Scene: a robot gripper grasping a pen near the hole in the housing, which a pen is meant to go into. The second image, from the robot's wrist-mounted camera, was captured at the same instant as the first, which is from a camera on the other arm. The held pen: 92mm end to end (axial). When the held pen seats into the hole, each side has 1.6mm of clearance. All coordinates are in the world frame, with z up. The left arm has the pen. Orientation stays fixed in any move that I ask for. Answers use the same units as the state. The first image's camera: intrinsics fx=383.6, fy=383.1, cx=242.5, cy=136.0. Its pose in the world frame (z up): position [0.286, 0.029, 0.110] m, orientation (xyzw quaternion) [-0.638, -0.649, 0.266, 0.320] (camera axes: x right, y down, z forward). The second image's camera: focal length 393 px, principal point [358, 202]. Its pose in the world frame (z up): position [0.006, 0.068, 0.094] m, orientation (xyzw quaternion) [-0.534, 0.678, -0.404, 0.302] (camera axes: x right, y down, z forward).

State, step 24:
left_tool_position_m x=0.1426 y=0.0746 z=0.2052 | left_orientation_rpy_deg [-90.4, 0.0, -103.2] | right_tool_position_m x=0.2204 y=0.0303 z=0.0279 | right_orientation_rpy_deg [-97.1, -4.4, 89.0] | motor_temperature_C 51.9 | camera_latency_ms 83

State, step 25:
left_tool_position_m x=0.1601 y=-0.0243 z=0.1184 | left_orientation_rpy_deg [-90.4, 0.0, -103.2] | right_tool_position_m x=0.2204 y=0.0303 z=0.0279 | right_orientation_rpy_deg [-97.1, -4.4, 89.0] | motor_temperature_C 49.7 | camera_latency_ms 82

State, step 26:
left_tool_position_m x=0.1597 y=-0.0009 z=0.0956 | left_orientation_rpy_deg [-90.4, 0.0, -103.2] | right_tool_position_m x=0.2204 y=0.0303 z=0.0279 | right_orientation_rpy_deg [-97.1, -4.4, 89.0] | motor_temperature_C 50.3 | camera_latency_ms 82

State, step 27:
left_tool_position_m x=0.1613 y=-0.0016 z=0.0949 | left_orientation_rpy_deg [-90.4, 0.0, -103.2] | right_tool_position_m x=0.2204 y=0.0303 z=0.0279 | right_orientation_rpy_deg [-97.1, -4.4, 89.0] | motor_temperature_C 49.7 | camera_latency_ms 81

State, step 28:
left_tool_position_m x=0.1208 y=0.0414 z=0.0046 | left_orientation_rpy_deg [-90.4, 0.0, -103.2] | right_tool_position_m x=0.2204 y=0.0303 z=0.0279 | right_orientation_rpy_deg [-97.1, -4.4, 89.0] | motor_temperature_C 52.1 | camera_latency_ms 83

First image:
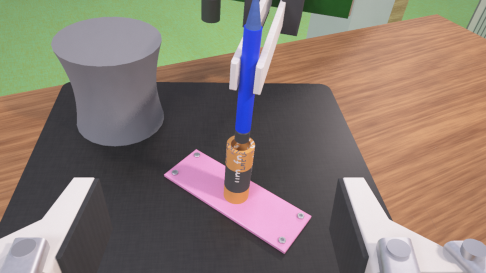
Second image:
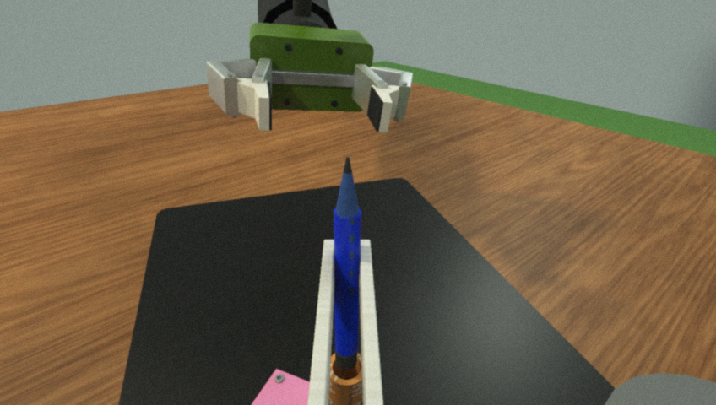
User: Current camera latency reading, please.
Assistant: 83 ms
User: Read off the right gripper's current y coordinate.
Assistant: 0.0303 m
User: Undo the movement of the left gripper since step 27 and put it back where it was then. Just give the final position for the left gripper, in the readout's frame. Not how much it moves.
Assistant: x=0.1613 y=-0.0016 z=0.0949
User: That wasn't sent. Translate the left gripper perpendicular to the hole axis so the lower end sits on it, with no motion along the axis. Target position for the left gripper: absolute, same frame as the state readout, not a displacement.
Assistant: x=0.1210 y=0.0411 z=0.0046
